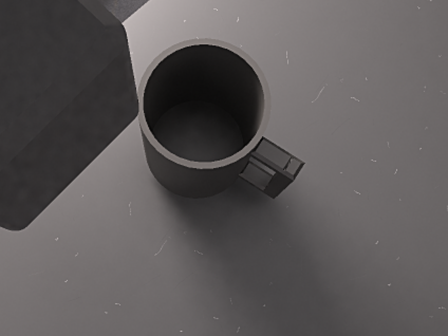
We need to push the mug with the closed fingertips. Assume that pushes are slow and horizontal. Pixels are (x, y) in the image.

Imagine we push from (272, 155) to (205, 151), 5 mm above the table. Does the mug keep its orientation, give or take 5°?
Yes

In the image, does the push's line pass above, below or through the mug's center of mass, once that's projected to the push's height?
Through it
